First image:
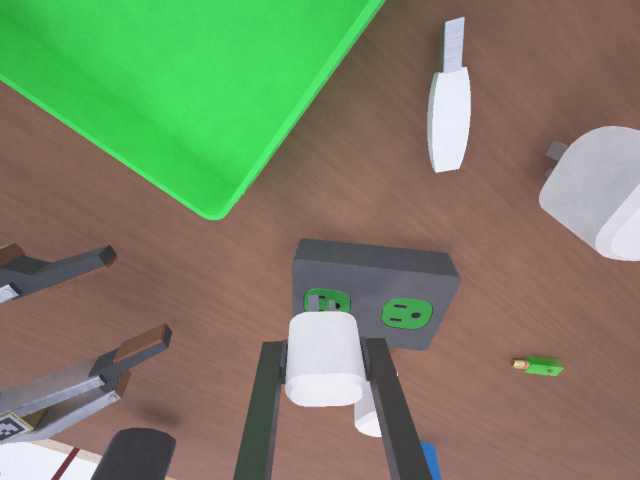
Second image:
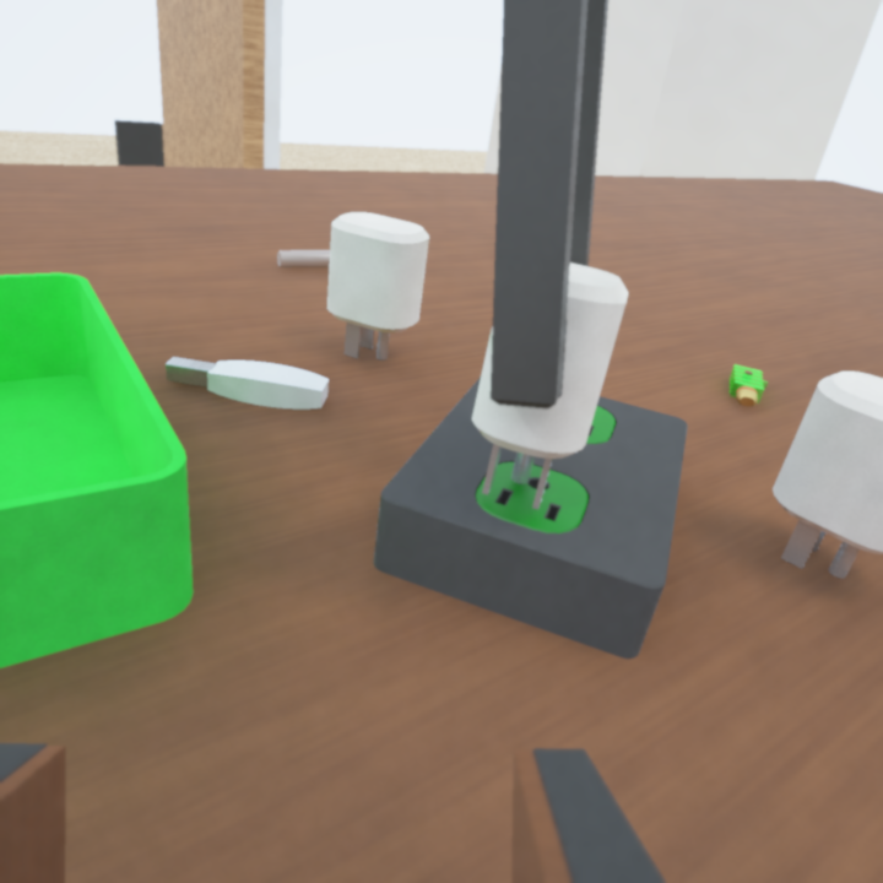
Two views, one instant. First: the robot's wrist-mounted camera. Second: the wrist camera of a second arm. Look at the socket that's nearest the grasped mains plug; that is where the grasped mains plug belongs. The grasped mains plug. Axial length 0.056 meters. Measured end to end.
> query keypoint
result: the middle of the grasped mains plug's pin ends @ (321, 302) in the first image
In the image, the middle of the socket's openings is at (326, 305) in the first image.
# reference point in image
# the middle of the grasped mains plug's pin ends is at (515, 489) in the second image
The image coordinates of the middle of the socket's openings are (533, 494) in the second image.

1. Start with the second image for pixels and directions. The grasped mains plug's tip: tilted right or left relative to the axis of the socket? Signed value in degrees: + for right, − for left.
-1
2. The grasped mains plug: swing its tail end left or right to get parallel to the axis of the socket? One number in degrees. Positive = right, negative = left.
-1
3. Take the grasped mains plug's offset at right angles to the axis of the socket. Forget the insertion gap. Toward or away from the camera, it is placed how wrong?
Too much toward the camera
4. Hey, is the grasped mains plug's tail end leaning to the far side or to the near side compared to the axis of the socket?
far side
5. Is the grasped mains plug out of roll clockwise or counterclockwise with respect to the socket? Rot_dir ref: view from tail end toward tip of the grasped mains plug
counterclockwise
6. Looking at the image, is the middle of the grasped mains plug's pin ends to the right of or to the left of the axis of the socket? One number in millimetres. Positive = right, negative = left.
-4.7
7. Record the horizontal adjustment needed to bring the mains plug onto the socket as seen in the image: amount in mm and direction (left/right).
4.7 mm right
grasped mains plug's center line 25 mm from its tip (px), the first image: (323, 336)
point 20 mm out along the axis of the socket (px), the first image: (323, 331)
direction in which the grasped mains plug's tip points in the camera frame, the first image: [-0.02, -0.59, 0.81]
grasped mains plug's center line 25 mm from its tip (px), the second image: (538, 398)
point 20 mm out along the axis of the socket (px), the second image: (549, 426)
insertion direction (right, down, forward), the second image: [-0.13, 0.86, 0.49]
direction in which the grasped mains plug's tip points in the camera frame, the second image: [-0.18, 0.91, 0.37]
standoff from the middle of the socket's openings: 1.8 mm
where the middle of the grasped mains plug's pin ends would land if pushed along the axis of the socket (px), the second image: (514, 495)
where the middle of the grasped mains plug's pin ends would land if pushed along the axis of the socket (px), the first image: (322, 299)
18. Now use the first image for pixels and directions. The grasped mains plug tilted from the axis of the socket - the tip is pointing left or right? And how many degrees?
8 degrees left
